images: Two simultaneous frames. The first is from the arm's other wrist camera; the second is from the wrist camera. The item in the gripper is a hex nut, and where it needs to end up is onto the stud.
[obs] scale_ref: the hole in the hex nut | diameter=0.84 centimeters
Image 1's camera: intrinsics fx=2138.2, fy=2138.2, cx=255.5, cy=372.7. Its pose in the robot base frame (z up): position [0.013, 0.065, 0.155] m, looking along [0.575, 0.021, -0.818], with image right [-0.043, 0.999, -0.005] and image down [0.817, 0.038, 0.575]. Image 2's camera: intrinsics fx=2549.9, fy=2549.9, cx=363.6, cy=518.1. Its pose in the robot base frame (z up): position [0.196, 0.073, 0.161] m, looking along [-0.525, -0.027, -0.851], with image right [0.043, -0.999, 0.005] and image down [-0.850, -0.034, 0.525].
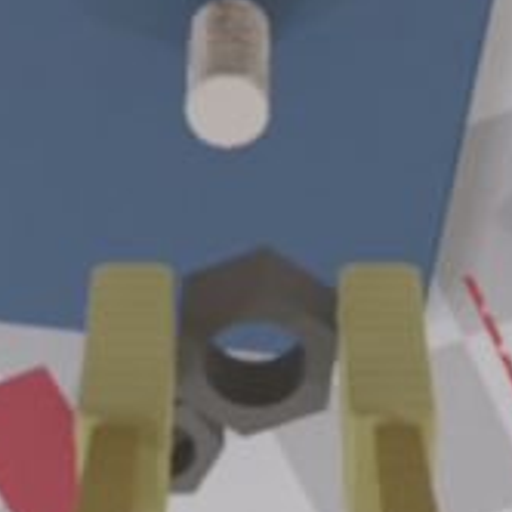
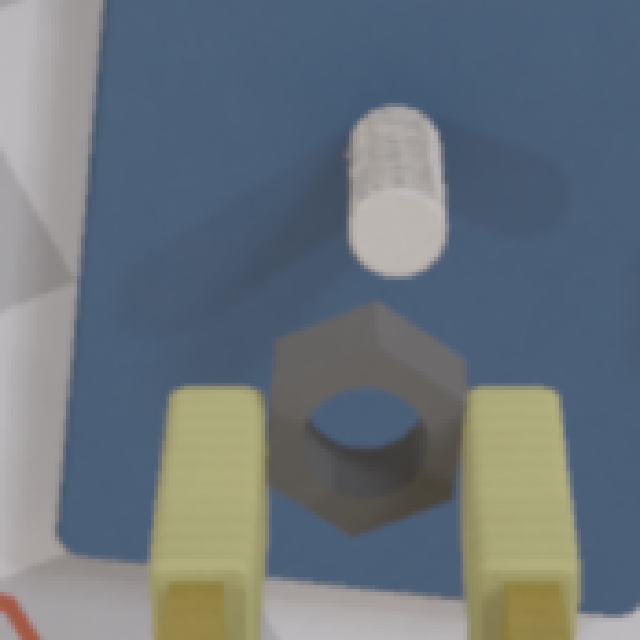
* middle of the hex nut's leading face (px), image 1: (255, 318)
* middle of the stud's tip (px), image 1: (227, 111)
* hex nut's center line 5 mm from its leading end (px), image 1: (255, 352)
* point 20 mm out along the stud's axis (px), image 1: (224, 220)
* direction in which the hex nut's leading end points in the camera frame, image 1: [0.00, -0.58, 0.82]
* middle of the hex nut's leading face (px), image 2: (364, 394)
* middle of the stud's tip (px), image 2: (397, 234)
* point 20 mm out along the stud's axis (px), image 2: (402, 352)
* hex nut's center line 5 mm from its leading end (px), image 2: (364, 430)
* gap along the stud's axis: 31.2 mm
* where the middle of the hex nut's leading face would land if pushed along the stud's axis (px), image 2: (362, 203)
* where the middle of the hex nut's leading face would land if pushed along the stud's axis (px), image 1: (257, 136)
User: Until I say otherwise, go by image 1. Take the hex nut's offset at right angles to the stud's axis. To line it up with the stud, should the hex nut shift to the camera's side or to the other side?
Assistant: the camera's side
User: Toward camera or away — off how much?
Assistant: 2.6 mm away from the camera.
